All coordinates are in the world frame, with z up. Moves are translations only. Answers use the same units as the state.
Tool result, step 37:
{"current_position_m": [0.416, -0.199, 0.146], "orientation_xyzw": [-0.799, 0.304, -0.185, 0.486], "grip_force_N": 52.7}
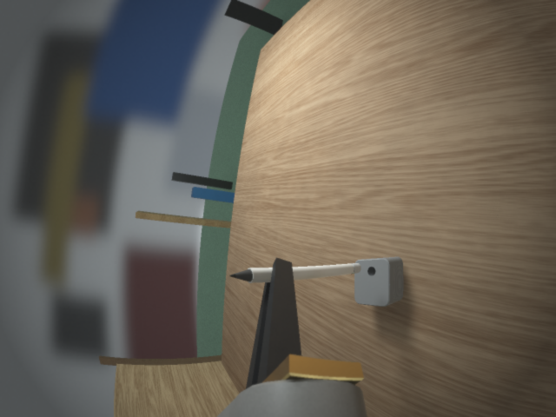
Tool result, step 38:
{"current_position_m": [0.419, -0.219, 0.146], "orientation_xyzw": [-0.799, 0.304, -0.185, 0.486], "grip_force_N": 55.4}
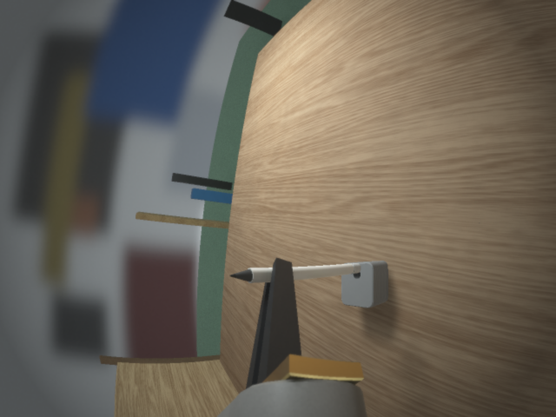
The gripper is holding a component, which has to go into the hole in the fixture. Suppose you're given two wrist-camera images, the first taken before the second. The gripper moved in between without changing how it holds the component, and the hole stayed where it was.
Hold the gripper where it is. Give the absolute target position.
[0.419, -0.219, 0.146]
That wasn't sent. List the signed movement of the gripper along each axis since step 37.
[0.003, -0.020, 0.000]
